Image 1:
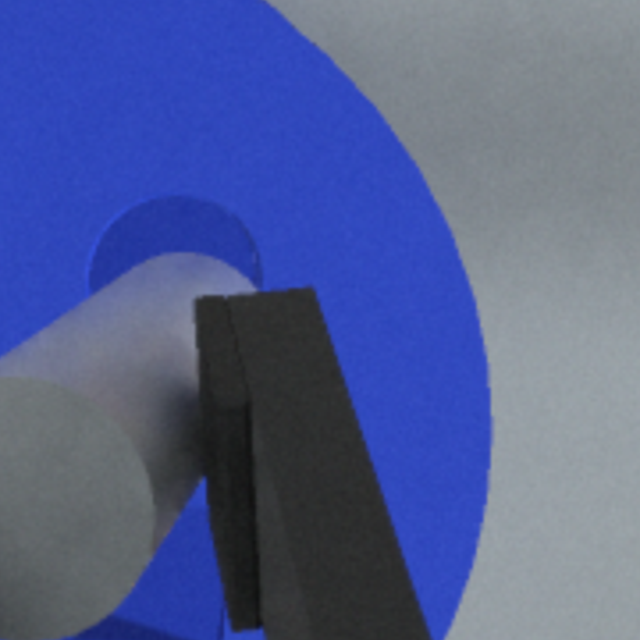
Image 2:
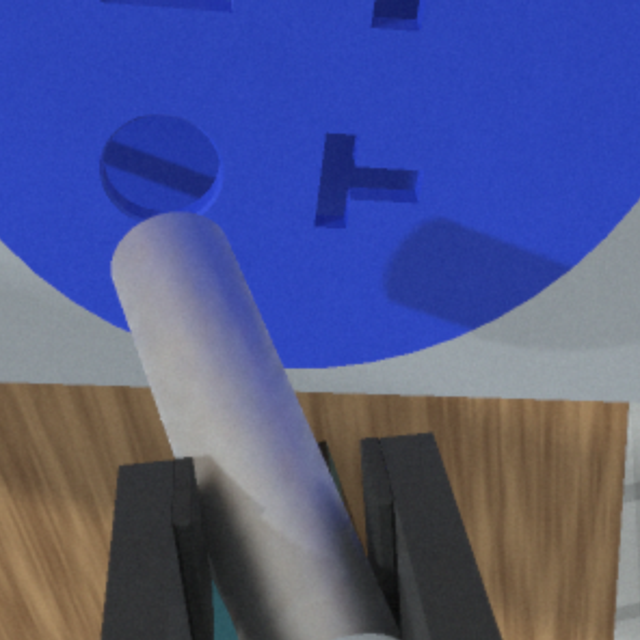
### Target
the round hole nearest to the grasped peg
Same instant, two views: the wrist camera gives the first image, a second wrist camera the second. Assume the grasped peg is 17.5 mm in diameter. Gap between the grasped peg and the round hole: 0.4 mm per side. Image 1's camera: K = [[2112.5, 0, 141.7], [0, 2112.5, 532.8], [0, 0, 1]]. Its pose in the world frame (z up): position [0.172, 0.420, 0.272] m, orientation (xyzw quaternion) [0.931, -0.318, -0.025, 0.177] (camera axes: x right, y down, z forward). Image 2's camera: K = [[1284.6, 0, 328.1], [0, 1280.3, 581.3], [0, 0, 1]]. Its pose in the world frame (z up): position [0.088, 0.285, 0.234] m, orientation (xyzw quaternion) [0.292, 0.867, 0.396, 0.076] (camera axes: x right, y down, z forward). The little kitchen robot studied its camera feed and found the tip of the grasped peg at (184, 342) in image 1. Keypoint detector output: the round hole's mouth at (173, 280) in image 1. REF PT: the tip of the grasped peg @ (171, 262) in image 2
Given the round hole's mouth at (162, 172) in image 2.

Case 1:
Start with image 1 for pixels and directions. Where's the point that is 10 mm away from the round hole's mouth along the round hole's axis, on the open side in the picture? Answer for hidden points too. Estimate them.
(181, 303)
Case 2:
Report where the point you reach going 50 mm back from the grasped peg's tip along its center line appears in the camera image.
(88, 441)
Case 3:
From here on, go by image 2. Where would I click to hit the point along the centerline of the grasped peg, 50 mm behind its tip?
(273, 523)
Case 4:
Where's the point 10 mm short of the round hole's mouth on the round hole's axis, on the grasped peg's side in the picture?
(162, 206)
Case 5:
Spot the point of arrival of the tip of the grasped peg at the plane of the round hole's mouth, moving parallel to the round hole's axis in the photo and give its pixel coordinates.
(168, 171)
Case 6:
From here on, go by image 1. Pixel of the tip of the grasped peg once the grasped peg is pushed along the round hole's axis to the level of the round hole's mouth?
(164, 281)
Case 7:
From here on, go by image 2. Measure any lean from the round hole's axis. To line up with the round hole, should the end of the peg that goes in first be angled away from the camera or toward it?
away
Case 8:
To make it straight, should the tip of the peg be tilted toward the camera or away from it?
The tip should be tilted 6° away from the camera.
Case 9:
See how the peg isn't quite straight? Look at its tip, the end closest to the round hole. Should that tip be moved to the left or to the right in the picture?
Right
